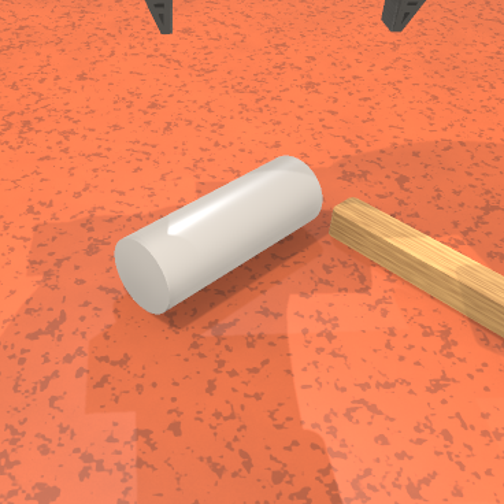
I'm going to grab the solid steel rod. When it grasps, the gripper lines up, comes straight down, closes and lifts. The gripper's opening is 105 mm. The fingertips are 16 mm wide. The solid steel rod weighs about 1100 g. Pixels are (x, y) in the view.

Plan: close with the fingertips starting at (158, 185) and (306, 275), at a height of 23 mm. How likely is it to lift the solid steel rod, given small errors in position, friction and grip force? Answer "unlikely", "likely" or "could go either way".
could go either way
